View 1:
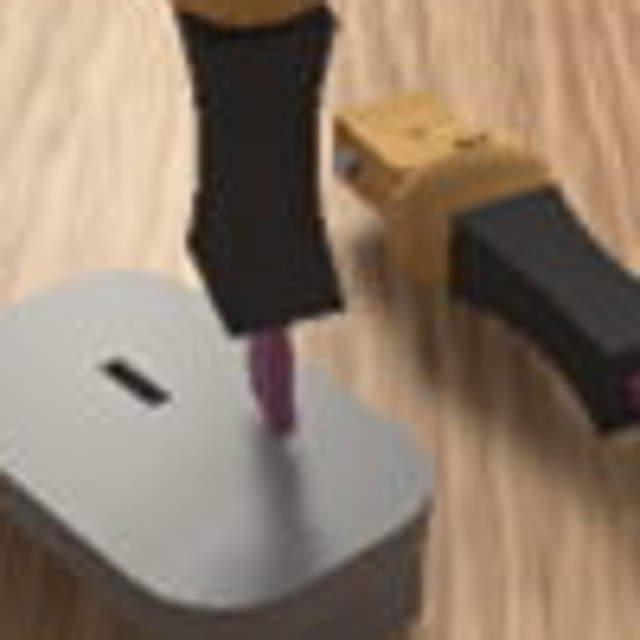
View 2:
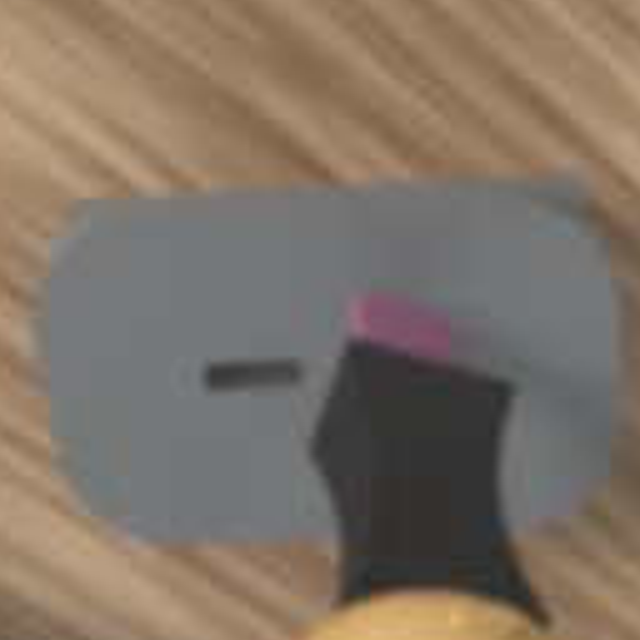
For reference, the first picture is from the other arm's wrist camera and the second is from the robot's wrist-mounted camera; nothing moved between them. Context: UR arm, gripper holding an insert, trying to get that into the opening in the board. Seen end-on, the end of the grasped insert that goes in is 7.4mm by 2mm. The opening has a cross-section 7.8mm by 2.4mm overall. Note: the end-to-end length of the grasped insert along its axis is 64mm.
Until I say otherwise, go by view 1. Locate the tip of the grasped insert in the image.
[272, 409]
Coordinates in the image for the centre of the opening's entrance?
[134, 382]
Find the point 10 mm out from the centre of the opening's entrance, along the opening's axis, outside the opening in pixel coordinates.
[129, 285]
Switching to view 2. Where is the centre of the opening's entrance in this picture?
[254, 375]
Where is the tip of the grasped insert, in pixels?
[402, 312]
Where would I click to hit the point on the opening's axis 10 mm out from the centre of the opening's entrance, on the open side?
[245, 439]
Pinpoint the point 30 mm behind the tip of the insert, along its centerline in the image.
[422, 555]
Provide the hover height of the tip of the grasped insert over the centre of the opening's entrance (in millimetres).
1.4 mm
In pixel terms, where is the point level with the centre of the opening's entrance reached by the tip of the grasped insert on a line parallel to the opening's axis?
[402, 304]
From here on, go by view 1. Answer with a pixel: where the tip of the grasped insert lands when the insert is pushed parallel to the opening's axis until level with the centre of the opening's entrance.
[273, 422]
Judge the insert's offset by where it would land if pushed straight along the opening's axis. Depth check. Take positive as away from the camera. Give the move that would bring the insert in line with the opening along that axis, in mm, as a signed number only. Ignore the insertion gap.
+6.1
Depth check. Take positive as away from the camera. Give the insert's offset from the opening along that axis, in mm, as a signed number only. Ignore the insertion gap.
-6.1
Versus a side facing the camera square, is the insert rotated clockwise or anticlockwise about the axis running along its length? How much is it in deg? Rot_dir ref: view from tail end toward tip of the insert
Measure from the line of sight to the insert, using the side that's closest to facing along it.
Can't tell exactly from this view: somewhere between 8° clockwise and 21° anticlockwise. I'd look again from closer, or from another side.
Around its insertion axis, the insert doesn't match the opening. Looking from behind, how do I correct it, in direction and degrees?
Counter-clockwise by 23°
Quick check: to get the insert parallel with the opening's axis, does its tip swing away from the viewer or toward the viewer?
Toward
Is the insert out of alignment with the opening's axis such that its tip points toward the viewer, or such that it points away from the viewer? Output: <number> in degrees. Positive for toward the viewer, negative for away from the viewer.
-5
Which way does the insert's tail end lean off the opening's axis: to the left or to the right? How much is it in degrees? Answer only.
Left, 3°
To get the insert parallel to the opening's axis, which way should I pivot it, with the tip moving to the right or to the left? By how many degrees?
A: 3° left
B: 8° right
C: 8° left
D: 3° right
A
